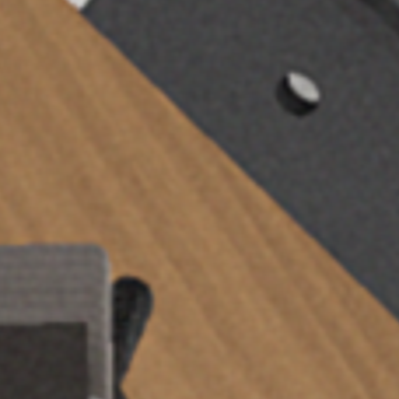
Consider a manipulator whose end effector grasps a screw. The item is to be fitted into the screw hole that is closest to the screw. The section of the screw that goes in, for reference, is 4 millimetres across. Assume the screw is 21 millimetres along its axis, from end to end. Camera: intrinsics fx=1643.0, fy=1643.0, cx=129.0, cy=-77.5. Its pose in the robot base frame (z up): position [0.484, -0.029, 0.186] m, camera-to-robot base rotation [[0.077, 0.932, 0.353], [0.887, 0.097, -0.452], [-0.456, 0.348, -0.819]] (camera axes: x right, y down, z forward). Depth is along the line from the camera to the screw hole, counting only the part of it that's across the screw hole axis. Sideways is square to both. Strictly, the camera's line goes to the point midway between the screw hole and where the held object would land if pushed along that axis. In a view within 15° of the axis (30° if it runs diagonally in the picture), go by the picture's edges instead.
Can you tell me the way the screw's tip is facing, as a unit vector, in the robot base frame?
[0.10, -0.26, -0.96]

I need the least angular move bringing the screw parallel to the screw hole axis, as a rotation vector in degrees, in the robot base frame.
[15, 6, 0]

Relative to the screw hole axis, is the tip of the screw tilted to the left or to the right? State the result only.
left

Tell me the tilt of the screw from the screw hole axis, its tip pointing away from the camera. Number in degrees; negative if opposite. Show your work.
Tip at [131, 297]
10 mm back along its center line: [102, 363]
If it were straight, that would be at [69, 369]
The difference has a component of 22.7 px nearer to the camera
At about 9.63 px/mm, that's 22.7 / 9.63 = 2.4 mm
Its rear end leans asin(2.4 / 10) = 14° that way, so its tip points further from the camera
So: 14
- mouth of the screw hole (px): [296, 95]
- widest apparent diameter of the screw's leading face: 51 px
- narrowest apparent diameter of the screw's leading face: 44 px
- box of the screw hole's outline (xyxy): [275, 74, 318, 116]
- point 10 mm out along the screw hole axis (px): [256, 142]
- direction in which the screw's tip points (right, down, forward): [0.21, -0.27, 0.94]
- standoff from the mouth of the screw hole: 36.1 mm
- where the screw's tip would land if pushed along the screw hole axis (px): [301, 97]
